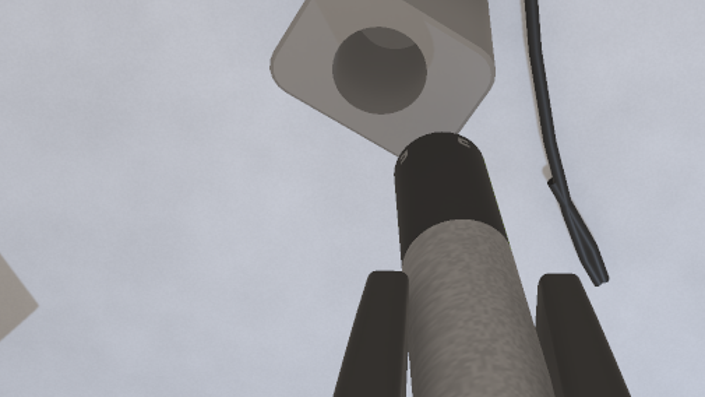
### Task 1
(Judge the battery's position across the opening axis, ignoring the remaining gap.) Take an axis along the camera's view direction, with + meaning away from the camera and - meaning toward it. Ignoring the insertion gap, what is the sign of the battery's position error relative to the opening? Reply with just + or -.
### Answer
+
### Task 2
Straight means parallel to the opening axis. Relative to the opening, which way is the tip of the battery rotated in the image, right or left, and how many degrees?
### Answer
Left, 7 degrees
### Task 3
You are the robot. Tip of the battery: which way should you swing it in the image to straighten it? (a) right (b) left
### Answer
a
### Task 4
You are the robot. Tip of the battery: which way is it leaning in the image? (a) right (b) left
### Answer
b
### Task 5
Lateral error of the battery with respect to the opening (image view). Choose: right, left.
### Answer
Right
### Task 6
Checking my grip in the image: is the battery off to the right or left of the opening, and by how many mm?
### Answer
Right, 15.2 mm
